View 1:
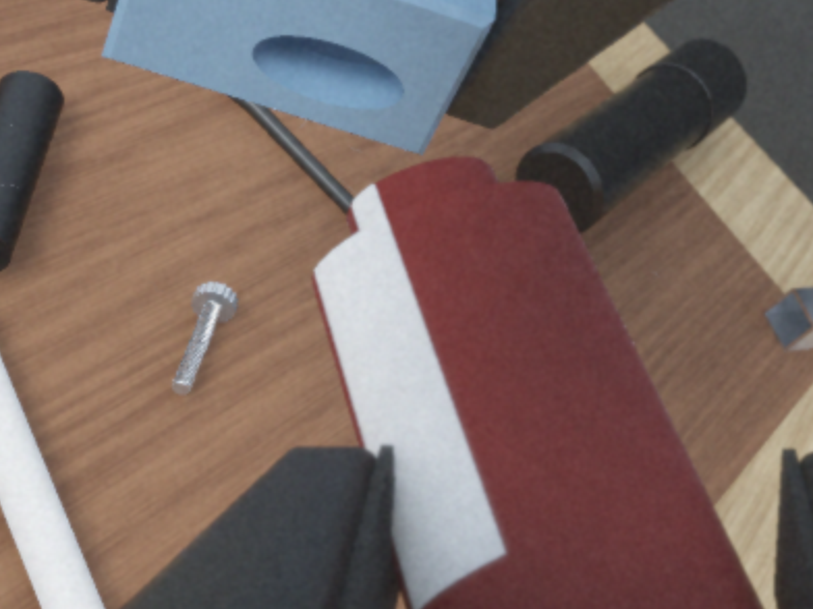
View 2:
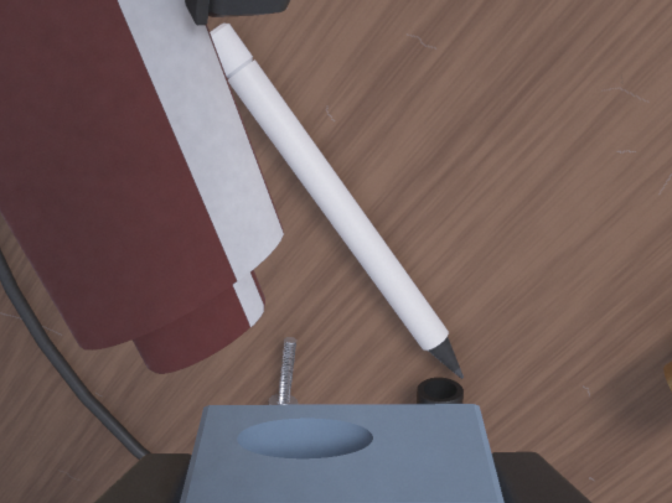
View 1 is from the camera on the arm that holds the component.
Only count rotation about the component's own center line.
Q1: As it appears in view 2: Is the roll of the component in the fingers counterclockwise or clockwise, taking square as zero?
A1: counterclockwise
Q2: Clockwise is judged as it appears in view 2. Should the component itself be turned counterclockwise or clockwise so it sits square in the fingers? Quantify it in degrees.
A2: clockwise, 9°
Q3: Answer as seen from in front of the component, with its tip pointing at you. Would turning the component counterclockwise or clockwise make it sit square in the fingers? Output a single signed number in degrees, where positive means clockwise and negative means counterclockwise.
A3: -9
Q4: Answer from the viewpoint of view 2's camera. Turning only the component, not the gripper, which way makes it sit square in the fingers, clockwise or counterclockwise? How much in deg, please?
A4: clockwise, 9°
